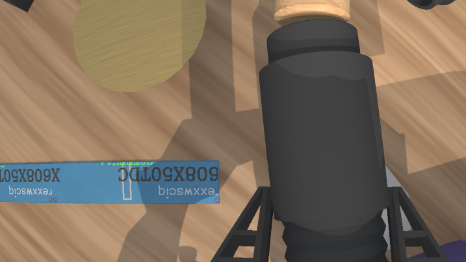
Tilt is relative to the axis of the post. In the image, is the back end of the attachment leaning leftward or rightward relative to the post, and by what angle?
Rightward, 6.3°
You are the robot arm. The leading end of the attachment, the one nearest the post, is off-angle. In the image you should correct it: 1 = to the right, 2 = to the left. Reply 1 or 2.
1
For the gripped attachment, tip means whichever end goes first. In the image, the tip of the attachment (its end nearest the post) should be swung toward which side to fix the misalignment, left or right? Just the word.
right
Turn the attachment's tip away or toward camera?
toward
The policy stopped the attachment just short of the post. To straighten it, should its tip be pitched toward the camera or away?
Its tip should be pitched toward the camera.
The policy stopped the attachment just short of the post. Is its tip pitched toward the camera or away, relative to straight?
Its tip is pitched away from the camera.
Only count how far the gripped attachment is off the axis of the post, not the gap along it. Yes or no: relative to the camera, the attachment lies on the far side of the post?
Yes
